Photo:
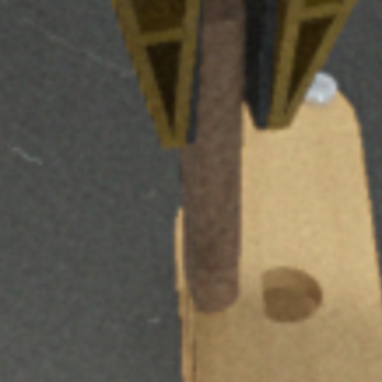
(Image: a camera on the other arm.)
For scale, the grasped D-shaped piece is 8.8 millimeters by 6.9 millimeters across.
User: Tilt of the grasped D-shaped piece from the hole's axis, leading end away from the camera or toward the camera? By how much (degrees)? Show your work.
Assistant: Leading end at (207, 290)
30 mm back along its center line: (207, 129)
If it were straight, that would be at (217, 130)
The difference has a component of 0.4 px away from the camera
At about 5.79 px/mm, that's 0.4 / 5.79 = 0.1 mm
Its rear end leans asin(0.1 / 30) = 0° that way
Final answer: 0 degrees
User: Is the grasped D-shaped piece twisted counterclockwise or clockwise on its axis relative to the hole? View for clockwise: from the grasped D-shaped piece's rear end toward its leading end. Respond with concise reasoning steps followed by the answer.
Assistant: Across its leading end, its midline runs from (183, 295) to (232, 284)
Matched to the hole, that would run from (182, 291) to (233, 288)
So it's rolled about 12° counterclockwise
Final answer: counterclockwise
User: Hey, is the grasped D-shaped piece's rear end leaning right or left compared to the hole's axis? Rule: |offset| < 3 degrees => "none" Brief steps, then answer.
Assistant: Leading end at (207, 290)
30 mm back along its center line: (207, 129)
If it were straight, that would be at (217, 130)
The difference has a component of 9.7 px left
At about 8.12 px/mm, that's 9.7 / 8.12 = 1.2 mm
Its rear end leans asin(1.2 / 30) = 2° that way, so its leading end points right
Final answer: none
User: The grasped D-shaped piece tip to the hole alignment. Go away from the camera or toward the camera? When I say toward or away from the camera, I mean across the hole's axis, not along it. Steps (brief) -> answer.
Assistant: Leading end at (207, 290), hole at (285, 294)
Gap along the axis ≈ 0.9 mm
Pushed straight in, it lands at (207, 294)
Its miss has a component of 5.8 px toward the camera
Scale that way ≈ 5.63 px/mm
Offset = 5.8 / 5.63 = 1.0 mm
Final answer: away
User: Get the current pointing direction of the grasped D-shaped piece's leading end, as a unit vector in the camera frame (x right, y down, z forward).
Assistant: [0.02, 0.61, 0.79]
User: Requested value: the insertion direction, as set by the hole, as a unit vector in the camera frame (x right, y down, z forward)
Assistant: [-0.02, 0.60, 0.80]
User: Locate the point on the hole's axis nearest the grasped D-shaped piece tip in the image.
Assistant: (286, 290)
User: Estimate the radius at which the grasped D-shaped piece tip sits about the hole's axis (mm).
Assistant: 10.6
